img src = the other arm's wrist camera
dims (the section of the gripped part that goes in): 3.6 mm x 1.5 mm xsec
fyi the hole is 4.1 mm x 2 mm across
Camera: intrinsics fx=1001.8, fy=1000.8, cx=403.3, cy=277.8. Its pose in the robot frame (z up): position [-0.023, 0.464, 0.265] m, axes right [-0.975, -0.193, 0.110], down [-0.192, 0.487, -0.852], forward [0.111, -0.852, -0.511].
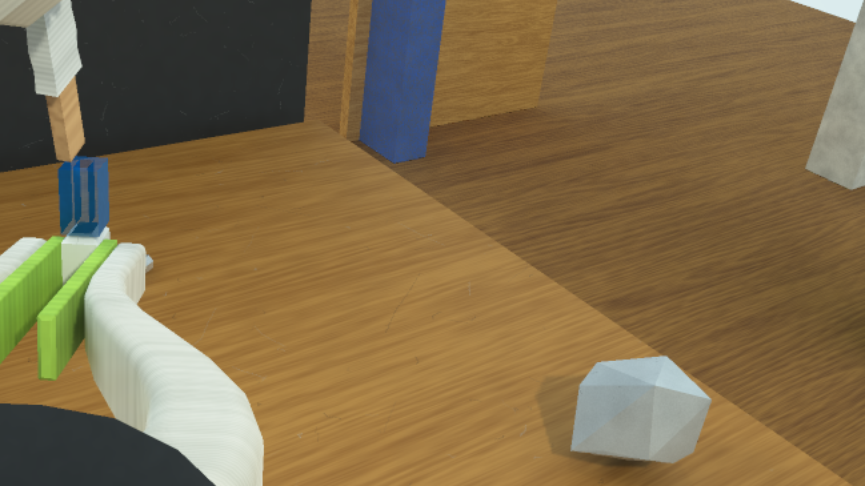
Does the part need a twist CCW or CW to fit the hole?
It needs a 12° twist CCW.
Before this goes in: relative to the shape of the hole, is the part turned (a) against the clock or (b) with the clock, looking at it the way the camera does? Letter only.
b
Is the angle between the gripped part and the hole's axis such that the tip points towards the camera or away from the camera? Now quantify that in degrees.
21 deg away
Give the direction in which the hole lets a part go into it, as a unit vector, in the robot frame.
[-0.05, 0.16, -0.99]
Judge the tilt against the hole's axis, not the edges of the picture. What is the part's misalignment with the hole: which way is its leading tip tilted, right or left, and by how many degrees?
Right, 6 degrees
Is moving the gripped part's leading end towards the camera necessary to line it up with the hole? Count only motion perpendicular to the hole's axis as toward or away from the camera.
No
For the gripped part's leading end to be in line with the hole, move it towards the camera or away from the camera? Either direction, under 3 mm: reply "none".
Away
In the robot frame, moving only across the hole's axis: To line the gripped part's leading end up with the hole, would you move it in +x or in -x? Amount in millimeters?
16 mm +x
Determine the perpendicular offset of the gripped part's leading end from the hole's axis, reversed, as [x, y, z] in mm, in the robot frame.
[16.3, -34.0, -6.3]
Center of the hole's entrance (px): (83, 163)
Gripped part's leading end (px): (71, 151)
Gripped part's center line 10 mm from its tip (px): (57, 65)
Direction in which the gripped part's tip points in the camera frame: [-0.09, 0.73, 0.68]
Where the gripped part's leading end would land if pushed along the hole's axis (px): (75, 261)
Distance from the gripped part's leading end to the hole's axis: 38 mm
